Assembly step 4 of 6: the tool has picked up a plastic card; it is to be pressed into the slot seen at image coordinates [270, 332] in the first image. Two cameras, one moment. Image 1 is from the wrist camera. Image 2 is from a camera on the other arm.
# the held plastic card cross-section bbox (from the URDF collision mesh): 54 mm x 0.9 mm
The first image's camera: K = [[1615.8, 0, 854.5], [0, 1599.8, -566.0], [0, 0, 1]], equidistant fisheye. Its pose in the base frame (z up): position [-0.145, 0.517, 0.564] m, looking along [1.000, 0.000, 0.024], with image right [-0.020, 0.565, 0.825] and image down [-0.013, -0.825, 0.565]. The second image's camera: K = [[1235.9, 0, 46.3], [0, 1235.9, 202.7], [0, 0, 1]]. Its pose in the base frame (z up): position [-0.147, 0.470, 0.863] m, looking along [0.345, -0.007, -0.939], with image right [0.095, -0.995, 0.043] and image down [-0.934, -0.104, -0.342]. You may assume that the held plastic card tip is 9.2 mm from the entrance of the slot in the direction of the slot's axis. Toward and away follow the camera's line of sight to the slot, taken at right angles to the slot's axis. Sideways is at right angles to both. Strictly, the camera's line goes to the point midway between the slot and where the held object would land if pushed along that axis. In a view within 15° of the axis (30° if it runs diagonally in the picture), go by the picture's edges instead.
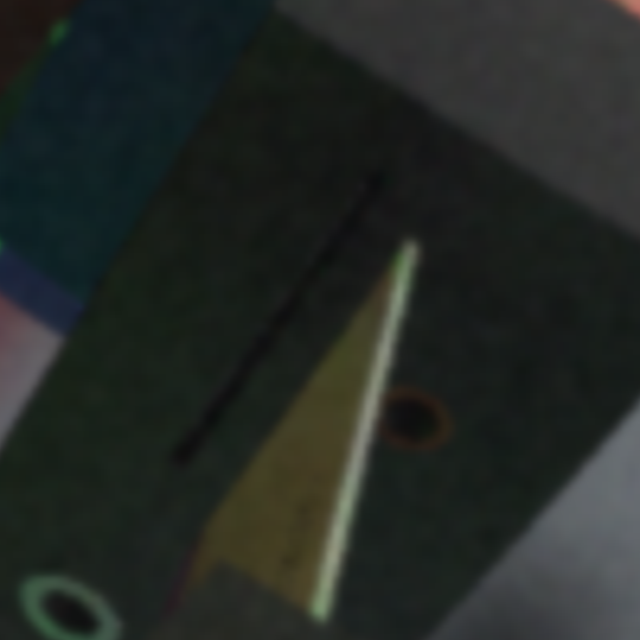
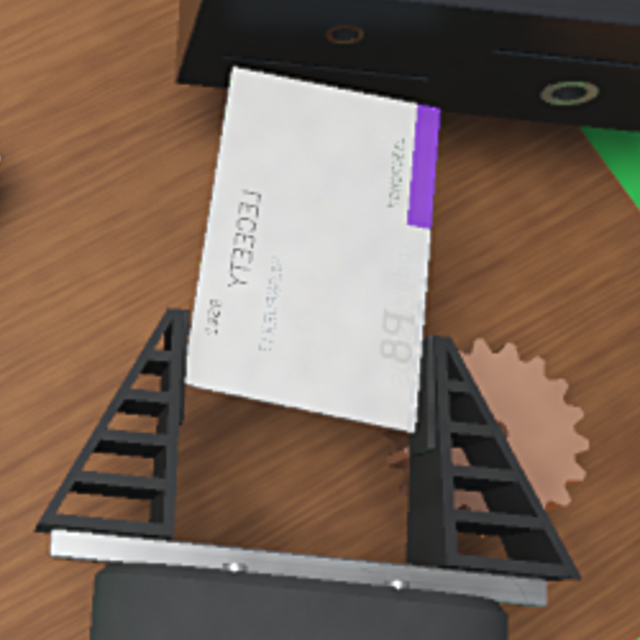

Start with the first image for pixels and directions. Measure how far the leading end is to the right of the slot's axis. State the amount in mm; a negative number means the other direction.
6
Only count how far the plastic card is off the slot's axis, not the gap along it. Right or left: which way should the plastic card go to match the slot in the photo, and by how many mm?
Left, 6 mm
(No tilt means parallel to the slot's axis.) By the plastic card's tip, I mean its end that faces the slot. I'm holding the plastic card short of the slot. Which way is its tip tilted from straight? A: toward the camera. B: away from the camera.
B
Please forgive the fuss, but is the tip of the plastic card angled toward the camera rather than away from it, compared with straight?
No
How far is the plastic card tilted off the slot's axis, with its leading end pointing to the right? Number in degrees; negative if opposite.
-5
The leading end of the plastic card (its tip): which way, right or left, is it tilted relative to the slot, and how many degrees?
Left, 5°
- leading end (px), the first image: [292, 413]
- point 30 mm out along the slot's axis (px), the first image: [181, 482]
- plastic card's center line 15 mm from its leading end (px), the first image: [267, 488]
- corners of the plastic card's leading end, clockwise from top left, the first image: [402, 251], [409, 256], [197, 551], [190, 547]
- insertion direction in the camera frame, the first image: [-0.02, -0.01, 1.00]
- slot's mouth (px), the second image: [326, 67]
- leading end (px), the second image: [335, 88]
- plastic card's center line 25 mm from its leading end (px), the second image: [325, 174]
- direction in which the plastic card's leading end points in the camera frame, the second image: [0.20, -0.89, 0.41]
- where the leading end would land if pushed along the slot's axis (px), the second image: [336, 56]
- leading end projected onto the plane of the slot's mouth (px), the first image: [315, 369]
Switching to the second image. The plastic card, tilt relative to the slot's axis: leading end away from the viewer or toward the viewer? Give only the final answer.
away
